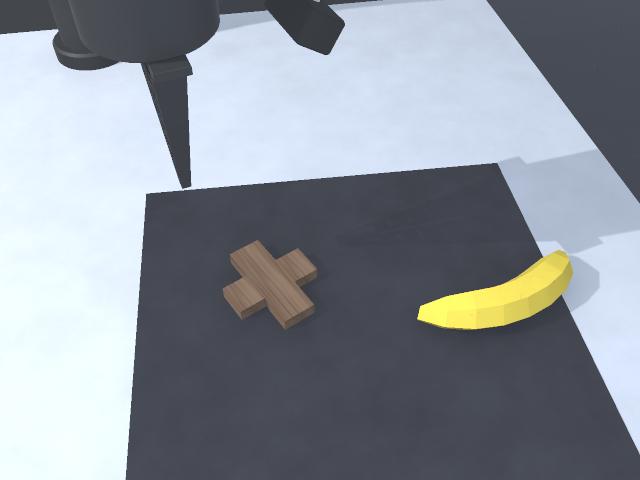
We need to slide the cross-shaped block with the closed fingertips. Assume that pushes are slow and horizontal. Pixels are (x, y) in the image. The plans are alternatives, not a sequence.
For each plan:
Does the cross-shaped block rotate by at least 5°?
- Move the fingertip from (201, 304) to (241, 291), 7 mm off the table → No.
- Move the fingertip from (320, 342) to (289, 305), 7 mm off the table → No.
